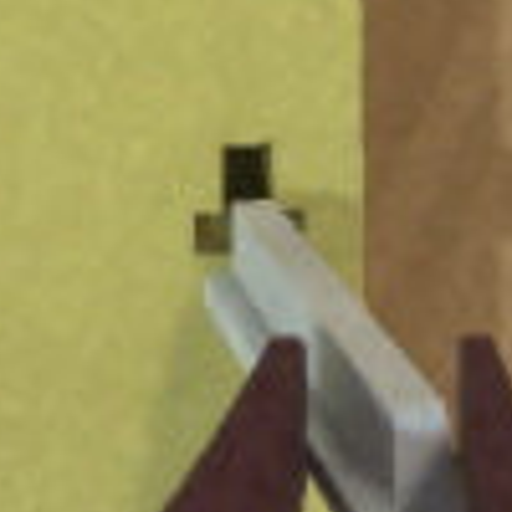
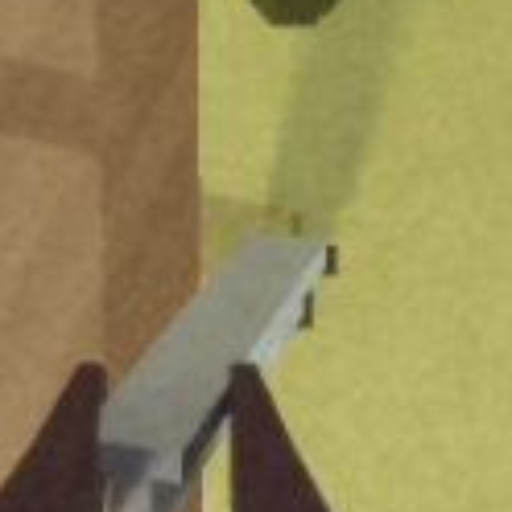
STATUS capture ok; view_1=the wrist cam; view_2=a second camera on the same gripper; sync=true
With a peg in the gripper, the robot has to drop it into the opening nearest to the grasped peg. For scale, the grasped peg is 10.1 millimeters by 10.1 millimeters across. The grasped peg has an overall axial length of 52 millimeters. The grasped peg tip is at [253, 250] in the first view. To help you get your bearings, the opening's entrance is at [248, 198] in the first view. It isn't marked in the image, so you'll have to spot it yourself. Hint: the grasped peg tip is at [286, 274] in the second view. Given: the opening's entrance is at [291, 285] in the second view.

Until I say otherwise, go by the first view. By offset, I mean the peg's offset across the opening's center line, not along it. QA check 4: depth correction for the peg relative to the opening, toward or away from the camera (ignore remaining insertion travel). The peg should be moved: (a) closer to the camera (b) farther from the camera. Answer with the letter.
a
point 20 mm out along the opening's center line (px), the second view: [273, 352]
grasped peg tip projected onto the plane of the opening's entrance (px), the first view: [250, 232]
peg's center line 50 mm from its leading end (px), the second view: [139, 481]

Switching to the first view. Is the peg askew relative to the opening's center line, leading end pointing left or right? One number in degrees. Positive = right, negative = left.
-10

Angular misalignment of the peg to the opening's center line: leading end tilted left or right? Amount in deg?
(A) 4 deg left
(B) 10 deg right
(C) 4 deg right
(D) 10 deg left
D
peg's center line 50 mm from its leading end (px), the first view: [410, 461]
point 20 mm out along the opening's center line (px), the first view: [263, 269]
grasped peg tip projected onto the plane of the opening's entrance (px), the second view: [291, 258]

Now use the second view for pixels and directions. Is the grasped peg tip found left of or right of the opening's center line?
left

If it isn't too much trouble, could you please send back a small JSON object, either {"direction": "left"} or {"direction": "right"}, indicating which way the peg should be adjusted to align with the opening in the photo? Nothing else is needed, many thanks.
{"direction": "right"}
